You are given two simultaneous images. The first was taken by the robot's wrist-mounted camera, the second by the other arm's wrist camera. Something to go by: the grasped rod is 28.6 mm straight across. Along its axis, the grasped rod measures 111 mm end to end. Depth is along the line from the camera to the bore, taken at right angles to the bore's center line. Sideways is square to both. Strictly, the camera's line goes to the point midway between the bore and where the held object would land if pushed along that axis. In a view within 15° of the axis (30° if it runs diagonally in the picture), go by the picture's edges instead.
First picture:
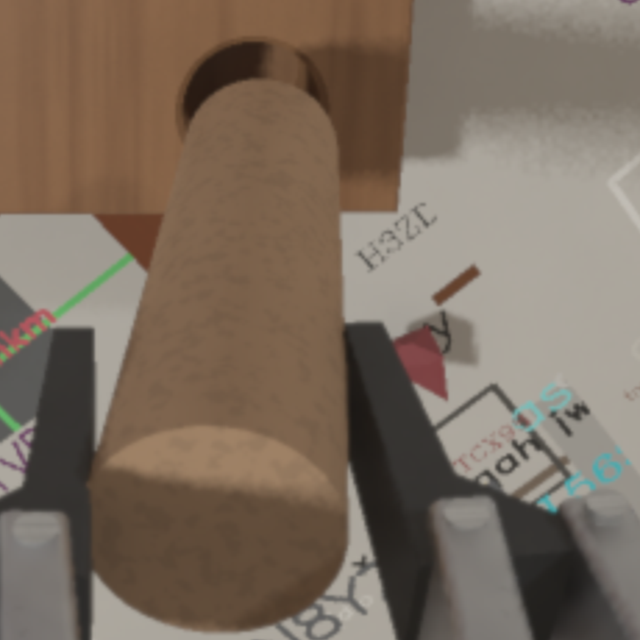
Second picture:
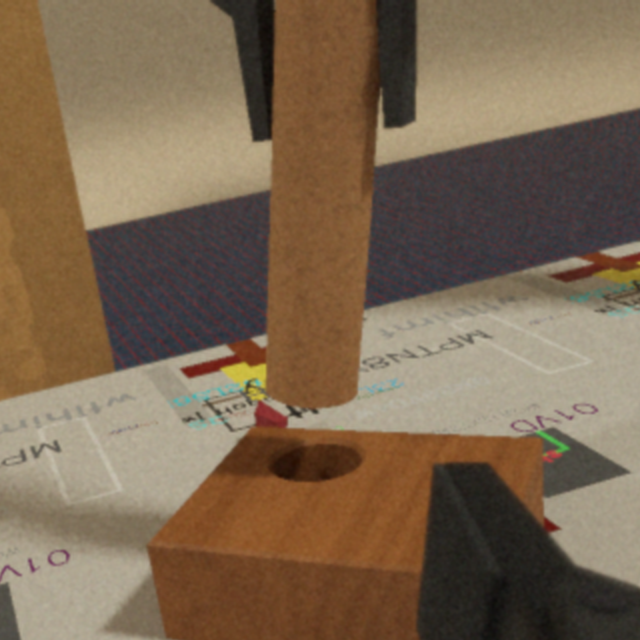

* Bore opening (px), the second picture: (316, 458)
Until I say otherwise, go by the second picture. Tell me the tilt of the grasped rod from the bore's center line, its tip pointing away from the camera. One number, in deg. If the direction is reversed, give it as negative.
1.7
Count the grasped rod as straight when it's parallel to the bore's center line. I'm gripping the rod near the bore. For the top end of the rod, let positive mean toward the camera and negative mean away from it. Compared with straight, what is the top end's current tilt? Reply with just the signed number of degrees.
1.7
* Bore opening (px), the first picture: (252, 111)
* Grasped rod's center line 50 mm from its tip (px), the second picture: (319, 229)
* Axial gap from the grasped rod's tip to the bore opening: 24.1 mm
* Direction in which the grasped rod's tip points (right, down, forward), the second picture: [0.01, 0.88, 0.47]
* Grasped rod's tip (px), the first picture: (261, 151)
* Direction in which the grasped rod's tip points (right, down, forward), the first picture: [0.15, -0.34, 0.93]
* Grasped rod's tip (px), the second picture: (311, 389)
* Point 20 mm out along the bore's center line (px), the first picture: (264, 143)
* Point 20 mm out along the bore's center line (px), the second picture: (309, 401)
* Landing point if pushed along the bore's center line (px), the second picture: (319, 458)
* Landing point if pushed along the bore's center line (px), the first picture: (247, 112)
